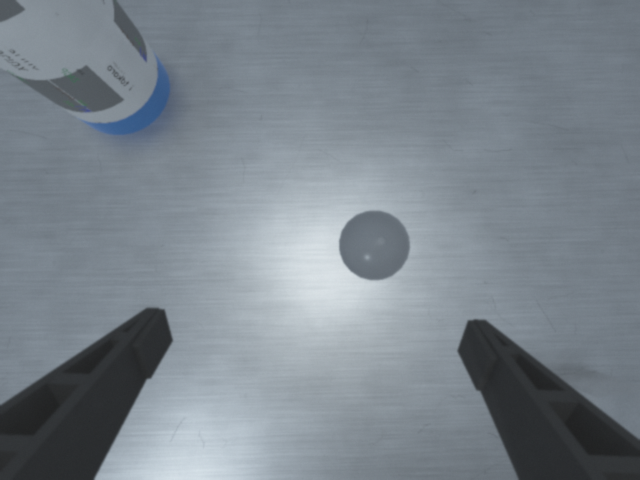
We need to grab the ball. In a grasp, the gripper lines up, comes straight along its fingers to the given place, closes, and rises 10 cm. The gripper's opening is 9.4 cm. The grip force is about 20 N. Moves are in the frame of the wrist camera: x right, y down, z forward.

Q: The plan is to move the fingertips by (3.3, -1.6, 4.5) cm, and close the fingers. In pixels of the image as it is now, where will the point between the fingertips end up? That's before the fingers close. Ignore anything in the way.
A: (387, 267)

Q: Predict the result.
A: The fingers miss it, and close on air.

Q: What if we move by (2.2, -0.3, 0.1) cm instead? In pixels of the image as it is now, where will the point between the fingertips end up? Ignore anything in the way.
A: (383, 320)

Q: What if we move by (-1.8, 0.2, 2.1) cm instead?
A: (270, 318)

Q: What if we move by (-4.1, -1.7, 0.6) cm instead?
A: (195, 274)

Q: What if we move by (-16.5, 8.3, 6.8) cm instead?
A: (16, 444)
